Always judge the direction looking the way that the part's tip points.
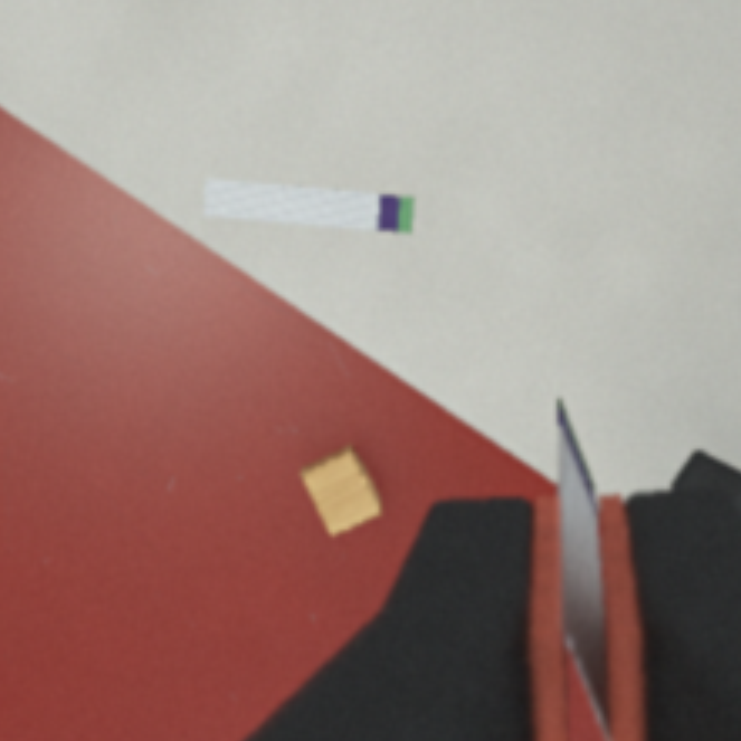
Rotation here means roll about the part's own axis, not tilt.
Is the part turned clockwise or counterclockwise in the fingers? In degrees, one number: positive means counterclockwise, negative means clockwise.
18
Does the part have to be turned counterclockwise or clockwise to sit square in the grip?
clockwise
